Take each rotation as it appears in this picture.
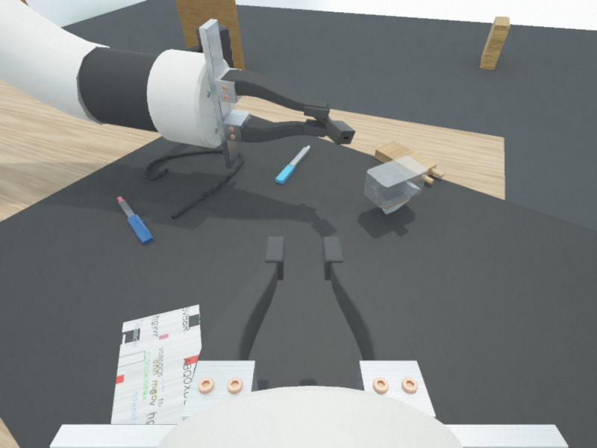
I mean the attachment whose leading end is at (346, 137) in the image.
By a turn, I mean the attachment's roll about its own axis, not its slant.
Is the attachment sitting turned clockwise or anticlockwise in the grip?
Clockwise
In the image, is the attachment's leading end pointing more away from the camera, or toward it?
Toward
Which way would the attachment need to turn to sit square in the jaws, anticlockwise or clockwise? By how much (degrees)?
18 degrees anticlockwise
